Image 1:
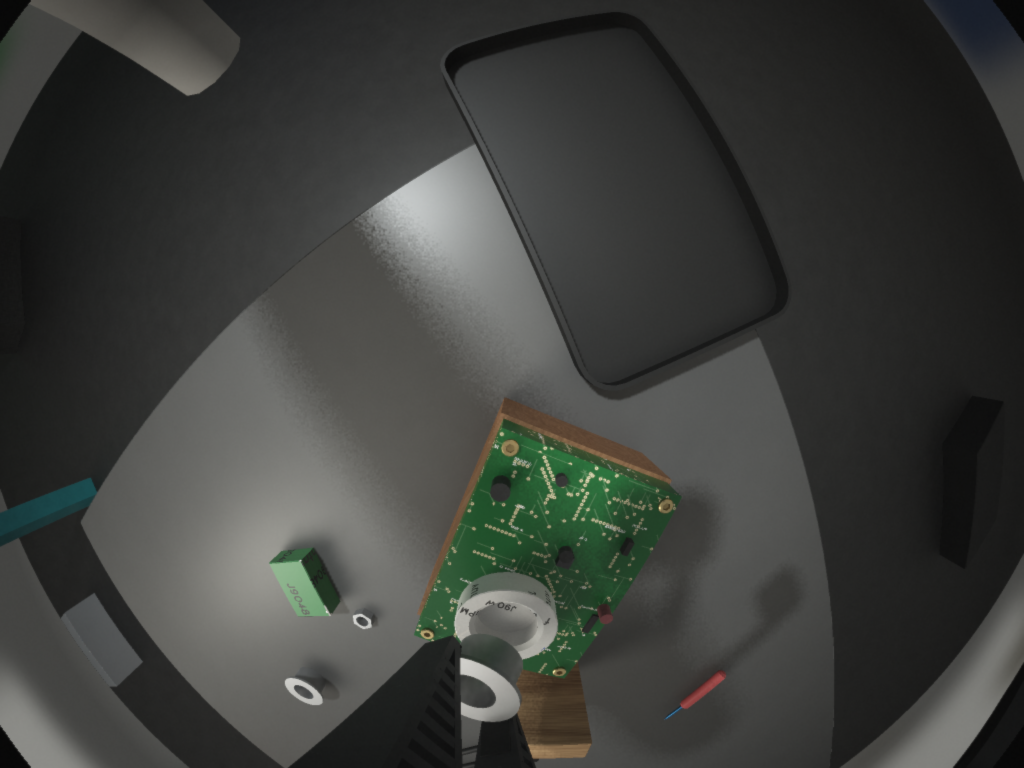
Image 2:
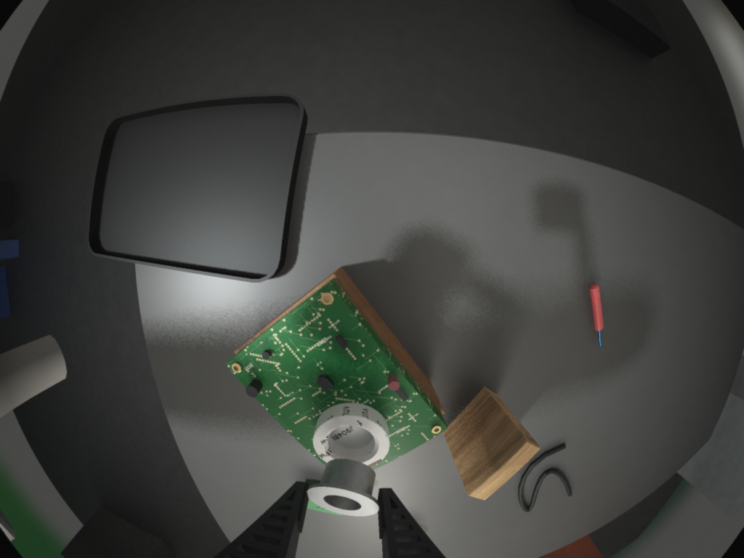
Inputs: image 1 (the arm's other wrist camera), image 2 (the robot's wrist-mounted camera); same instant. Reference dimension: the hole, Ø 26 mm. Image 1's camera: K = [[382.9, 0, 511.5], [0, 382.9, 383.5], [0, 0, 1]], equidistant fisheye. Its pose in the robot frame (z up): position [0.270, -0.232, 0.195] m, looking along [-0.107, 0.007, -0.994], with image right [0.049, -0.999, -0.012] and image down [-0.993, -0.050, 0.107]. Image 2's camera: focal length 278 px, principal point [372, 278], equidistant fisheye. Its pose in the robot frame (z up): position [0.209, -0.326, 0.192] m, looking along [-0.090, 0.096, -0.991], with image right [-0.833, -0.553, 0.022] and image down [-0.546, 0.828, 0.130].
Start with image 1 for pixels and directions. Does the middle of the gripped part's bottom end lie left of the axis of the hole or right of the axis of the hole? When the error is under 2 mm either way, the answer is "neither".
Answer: left
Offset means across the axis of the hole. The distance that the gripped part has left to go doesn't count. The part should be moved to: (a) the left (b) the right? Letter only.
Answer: b
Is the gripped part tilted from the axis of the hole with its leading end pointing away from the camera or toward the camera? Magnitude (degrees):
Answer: away, 1.2°
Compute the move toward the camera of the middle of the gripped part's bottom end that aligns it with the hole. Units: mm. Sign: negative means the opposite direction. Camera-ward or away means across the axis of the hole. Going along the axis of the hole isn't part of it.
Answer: 3.7
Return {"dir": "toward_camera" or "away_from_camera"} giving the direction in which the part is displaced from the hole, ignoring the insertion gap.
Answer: {"dir": "away_from_camera"}
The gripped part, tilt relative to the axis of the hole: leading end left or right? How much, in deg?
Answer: right, 17.1°
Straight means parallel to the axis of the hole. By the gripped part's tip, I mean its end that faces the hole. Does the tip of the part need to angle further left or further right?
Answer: Further left
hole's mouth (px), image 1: [506, 628]
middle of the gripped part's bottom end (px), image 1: [490, 658]
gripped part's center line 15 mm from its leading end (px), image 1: [475, 684]
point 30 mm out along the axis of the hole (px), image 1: [503, 683]
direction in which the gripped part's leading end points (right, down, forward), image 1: [0.30, -0.07, 0.95]
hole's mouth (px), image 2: [351, 445]
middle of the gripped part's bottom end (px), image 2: [350, 471]
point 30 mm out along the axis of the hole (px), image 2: [348, 485]
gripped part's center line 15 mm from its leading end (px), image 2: [344, 495]
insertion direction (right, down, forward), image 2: [-0.02, -0.13, 0.99]
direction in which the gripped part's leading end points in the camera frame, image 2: [0.16, -0.35, 0.92]
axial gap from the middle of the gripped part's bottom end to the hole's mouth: 14.3 mm
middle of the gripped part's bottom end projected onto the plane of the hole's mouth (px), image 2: [351, 453]
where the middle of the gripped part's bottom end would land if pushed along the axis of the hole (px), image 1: [492, 634]
